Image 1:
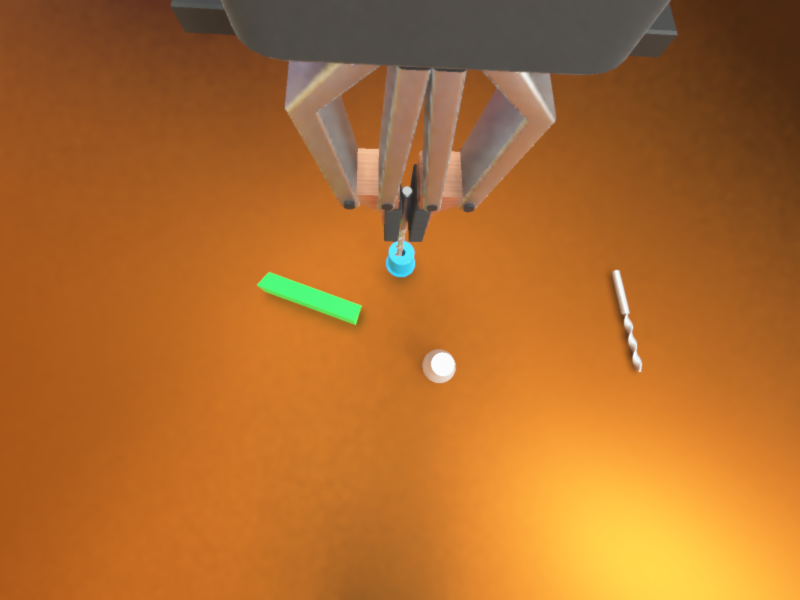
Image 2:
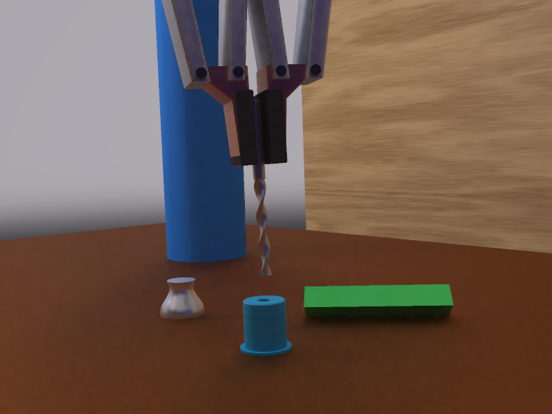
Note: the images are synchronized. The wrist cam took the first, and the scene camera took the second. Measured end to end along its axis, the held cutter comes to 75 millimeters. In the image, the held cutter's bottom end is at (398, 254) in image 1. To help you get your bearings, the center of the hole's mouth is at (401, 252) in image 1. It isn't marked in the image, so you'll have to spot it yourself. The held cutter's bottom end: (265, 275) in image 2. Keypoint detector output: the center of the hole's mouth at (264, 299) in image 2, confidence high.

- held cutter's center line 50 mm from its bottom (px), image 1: (403, 218)
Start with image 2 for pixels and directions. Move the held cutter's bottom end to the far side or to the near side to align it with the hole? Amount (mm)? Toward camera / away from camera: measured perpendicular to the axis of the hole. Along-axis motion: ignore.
near side, 6.4 mm
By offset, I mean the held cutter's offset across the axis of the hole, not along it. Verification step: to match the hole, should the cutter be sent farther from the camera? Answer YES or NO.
NO
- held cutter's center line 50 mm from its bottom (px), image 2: (258, 160)
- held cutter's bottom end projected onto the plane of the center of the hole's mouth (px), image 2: (266, 296)
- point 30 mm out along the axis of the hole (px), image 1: (403, 232)
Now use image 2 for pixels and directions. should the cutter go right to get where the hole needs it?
no
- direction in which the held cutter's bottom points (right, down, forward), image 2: [0.07, 1.00, 0.06]
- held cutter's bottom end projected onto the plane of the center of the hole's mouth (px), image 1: (397, 260)
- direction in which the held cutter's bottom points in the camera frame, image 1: [-0.06, 0.24, 0.97]
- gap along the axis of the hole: 9.3 mm
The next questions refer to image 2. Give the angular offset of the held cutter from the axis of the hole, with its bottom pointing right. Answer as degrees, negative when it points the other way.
2
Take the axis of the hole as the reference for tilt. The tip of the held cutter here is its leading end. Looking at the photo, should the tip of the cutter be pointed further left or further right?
It should be pointed further left.
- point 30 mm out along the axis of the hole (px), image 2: (261, 229)
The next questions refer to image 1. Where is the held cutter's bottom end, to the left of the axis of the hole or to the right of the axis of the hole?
left
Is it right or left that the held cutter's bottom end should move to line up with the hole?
right
